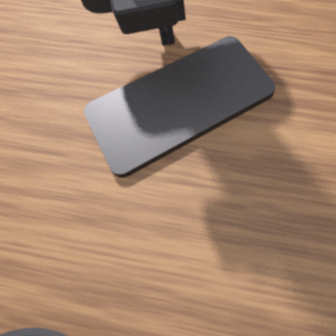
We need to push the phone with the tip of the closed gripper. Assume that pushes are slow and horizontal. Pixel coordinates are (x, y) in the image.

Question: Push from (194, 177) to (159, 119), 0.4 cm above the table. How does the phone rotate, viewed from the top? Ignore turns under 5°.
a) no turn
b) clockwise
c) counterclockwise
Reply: b
